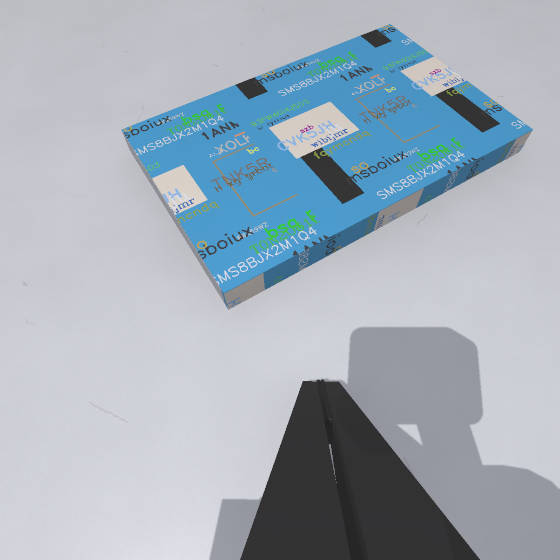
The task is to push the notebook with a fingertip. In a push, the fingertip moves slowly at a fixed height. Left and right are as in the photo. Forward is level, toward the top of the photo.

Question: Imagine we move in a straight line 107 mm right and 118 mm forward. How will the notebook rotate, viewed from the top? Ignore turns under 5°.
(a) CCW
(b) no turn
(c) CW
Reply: b

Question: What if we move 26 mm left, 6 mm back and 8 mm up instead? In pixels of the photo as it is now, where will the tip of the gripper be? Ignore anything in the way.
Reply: (230, 404)
